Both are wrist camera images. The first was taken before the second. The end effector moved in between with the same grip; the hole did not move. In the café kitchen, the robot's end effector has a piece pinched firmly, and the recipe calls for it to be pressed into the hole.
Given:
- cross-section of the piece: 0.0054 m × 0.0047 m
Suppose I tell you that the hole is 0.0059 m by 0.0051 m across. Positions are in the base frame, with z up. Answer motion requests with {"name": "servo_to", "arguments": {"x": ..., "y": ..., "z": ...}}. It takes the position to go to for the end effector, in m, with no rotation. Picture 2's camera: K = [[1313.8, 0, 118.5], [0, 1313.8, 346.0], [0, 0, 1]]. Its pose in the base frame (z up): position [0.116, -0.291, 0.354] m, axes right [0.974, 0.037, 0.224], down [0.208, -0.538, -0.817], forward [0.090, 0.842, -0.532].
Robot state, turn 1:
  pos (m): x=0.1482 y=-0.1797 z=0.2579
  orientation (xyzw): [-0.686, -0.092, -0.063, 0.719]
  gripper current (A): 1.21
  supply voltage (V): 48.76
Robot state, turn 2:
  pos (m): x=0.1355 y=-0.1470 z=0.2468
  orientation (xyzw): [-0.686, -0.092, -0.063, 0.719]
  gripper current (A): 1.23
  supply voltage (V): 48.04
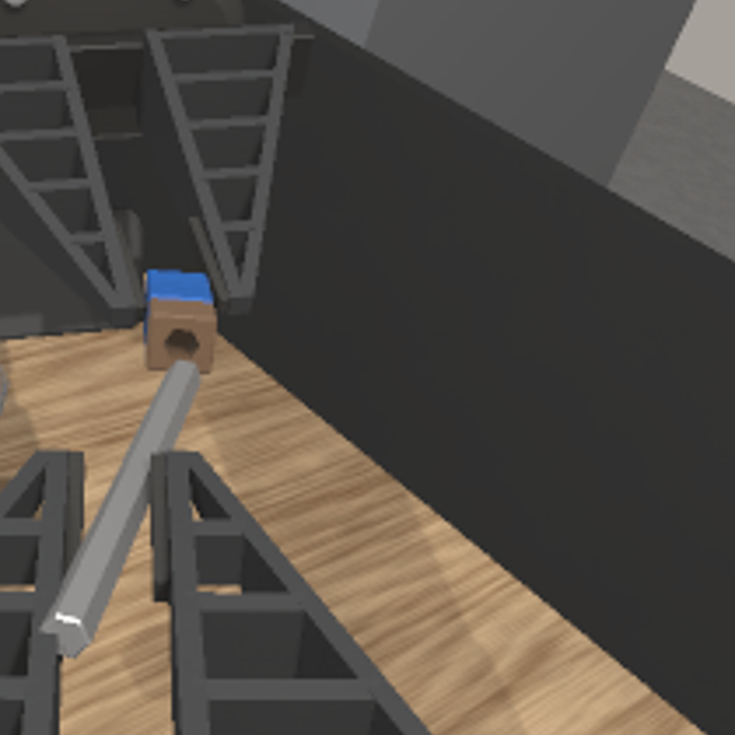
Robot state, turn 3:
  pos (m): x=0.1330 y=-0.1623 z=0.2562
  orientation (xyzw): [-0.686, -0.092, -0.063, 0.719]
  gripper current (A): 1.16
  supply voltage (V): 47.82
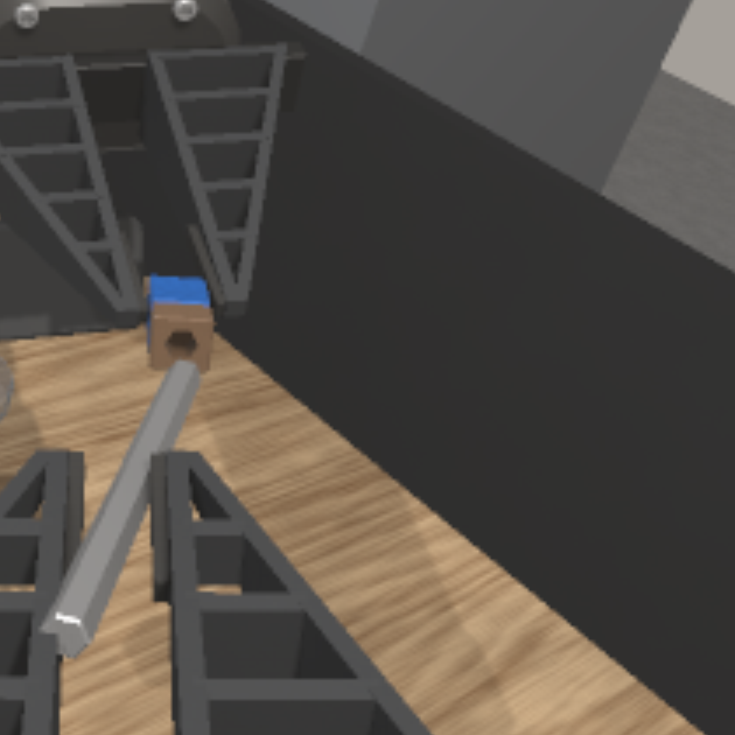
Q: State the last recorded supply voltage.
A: 47.82 V
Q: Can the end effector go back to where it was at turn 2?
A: {"name": "servo_to", "arguments": {"x": 0.1355, "y": -0.1470, "z": 0.2468}}
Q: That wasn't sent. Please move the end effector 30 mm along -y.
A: {"name": "servo_to", "arguments": {"x": 0.1330, "y": -0.1923, "z": 0.2562}}
